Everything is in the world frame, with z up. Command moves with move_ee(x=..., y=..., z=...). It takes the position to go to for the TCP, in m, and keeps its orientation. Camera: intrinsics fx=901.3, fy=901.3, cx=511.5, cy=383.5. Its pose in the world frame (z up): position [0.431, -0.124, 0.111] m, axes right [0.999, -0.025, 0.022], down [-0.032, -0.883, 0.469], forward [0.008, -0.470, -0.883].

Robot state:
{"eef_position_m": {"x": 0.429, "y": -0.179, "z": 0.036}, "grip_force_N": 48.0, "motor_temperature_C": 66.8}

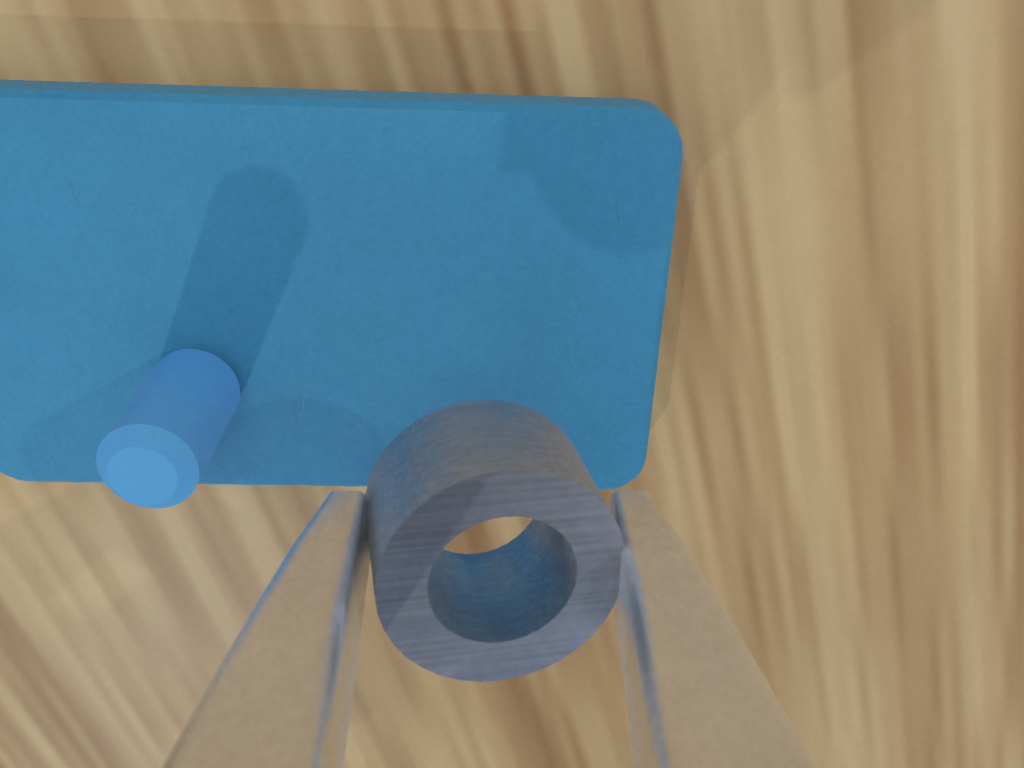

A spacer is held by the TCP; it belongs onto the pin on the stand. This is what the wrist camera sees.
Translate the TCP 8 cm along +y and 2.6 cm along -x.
move_ee(x=0.403, y=-0.099, z=0.036)
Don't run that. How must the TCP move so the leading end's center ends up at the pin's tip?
move_ee(x=0.393, y=-0.178, z=0.032)
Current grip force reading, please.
48.0 N
